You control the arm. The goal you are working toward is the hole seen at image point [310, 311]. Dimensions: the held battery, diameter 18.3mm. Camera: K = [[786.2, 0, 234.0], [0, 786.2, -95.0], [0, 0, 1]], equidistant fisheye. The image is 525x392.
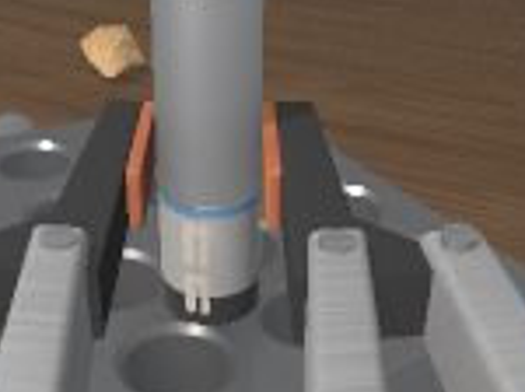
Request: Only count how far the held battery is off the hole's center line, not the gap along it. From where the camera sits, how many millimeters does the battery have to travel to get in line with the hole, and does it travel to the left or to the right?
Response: 19 mm, to the right

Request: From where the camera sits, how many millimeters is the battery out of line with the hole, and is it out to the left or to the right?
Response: 19 mm, to the left
